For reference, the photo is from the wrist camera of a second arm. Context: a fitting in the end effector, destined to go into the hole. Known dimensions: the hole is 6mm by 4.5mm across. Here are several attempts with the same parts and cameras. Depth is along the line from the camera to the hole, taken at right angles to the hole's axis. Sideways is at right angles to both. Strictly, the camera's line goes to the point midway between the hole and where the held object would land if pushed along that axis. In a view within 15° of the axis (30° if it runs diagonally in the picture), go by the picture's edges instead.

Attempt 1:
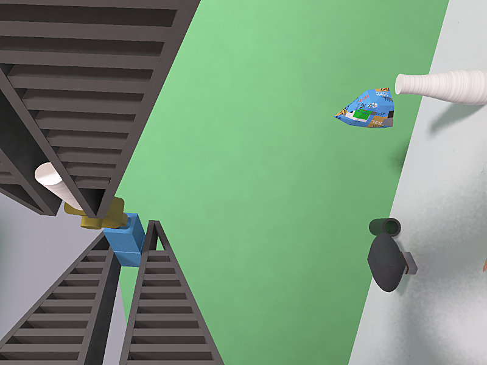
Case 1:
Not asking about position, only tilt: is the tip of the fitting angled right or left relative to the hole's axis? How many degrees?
10.4° right
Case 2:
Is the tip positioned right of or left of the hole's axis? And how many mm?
0 mm
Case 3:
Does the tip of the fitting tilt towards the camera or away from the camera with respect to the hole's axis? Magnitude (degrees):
17.6° away
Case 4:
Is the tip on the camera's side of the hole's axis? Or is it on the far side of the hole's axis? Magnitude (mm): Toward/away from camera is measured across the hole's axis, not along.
0 mm
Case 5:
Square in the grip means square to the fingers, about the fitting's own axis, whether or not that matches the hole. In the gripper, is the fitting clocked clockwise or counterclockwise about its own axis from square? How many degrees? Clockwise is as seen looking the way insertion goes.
0.2° clockwise
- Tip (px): (119, 220)
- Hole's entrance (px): (120, 222)
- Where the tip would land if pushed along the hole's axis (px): (120, 223)

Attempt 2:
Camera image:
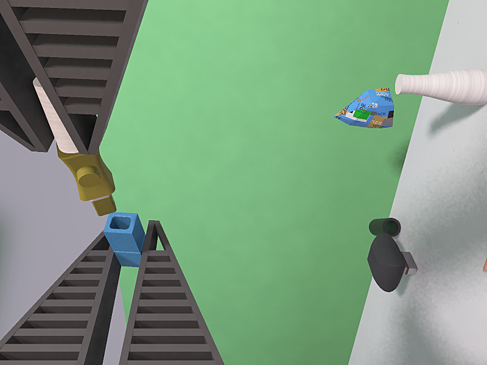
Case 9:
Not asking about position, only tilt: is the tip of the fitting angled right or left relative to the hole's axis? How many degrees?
1.0° left
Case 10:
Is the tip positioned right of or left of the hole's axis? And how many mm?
2 mm left
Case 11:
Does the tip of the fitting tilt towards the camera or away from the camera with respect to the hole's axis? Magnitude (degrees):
0.2° towards
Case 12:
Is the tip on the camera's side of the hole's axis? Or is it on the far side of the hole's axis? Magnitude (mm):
1 mm to the camera's side
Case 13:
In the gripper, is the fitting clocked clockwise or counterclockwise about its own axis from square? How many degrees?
25.3° counterclockwise
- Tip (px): (106, 209)
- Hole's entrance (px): (120, 222)
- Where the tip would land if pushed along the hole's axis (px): (115, 228)

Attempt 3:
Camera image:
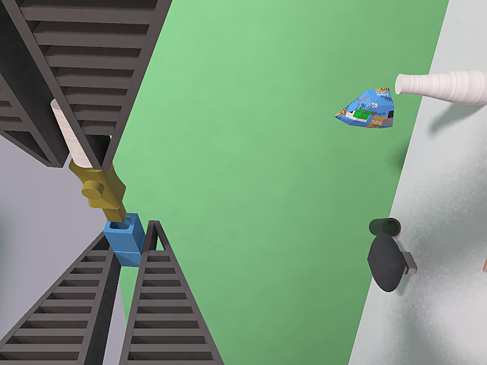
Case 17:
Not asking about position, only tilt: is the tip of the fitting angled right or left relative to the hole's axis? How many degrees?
0.1° right
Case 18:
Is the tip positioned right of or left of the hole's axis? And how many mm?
0 mm
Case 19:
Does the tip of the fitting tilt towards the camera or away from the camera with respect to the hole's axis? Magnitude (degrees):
0.1° towards
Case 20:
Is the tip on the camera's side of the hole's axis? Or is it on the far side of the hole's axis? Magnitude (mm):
0 mm
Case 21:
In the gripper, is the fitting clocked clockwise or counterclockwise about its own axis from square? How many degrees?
0.0°
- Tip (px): (117, 217)
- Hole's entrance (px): (120, 222)
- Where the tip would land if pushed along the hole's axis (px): (119, 222)

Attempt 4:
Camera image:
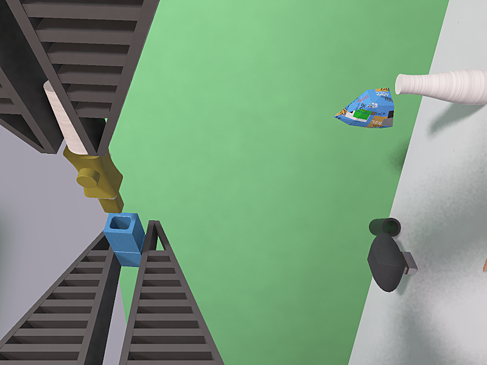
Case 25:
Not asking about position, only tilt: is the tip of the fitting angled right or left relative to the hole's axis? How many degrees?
0.0°
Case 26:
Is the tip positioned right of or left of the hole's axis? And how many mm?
0 mm
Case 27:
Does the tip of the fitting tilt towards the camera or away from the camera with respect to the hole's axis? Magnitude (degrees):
0.0°
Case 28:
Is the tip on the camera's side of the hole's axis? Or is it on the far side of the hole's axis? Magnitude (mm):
0 mm
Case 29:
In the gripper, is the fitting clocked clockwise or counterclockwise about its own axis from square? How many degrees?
0.0°
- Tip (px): (114, 208)
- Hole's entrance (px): (120, 222)
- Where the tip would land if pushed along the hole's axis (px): (120, 222)

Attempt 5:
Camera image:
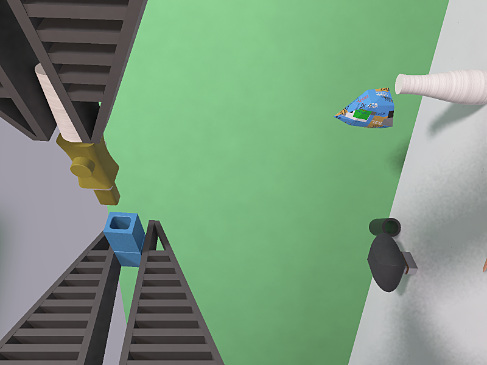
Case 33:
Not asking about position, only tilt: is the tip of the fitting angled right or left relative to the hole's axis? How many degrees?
0.0°
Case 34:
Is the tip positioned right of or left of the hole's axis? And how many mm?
0 mm
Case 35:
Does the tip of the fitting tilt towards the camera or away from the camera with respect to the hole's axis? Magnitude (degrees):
0.0°
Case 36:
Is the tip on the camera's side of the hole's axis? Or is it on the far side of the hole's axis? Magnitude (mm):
0 mm
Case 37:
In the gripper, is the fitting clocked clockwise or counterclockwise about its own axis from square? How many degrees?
0.0°
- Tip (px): (110, 199)
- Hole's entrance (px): (120, 222)
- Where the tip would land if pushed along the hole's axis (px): (120, 222)
